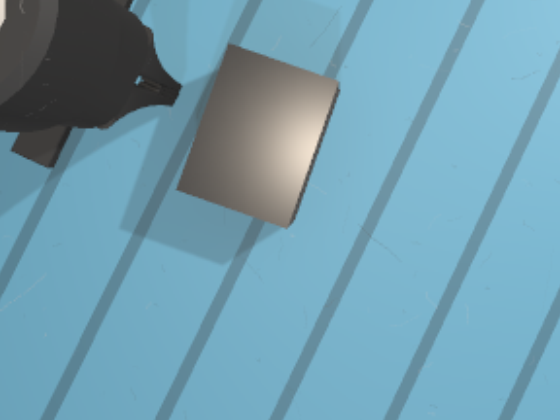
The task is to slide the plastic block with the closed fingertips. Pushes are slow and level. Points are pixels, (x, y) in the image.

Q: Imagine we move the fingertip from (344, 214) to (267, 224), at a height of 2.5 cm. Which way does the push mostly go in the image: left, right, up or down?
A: left

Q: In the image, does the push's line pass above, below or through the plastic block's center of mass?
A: Below it

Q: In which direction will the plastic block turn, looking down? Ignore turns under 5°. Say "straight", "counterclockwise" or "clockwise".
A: clockwise
